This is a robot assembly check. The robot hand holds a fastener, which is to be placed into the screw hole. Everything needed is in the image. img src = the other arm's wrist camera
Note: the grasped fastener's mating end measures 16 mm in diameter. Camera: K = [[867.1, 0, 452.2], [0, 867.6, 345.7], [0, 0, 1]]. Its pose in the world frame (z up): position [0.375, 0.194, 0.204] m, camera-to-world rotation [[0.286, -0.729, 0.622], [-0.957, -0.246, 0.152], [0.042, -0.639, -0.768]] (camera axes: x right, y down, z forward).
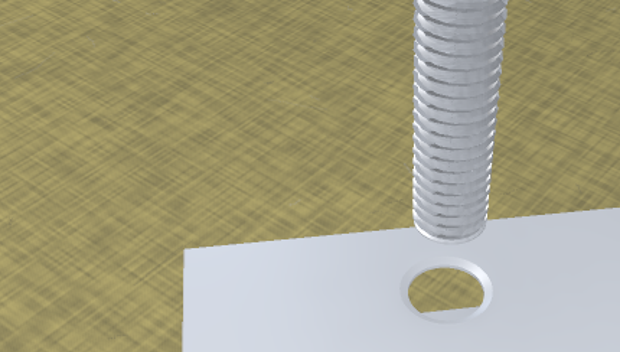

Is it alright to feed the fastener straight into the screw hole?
Yes. It's lined up and straight, so slide it straight in.
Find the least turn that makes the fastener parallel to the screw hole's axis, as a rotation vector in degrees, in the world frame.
[0, 0, 0]
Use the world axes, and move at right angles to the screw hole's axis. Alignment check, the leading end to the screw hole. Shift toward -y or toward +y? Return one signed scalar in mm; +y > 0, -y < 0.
0.0
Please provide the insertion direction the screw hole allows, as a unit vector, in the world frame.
[0.00, 0.00, -1.00]
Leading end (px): (449, 221)
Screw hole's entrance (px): (446, 289)
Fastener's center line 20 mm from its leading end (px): (453, 143)
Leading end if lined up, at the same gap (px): (449, 221)
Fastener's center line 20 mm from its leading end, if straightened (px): (453, 143)
